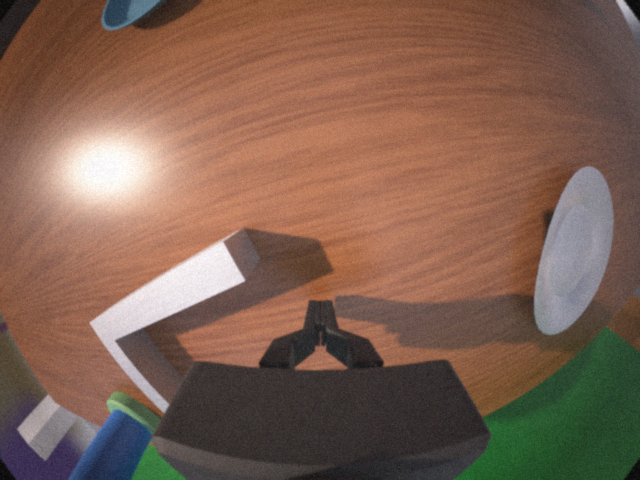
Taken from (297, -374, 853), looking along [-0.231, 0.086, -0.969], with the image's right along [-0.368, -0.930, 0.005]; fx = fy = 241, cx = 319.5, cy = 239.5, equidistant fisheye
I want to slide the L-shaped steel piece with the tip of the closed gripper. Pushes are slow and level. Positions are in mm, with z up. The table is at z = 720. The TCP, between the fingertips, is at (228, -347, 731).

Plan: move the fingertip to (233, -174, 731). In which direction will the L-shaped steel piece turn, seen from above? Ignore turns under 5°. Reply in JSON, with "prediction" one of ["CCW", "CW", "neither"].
{"prediction": "neither"}

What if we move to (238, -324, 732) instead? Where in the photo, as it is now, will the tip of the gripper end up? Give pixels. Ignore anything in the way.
(277, 310)
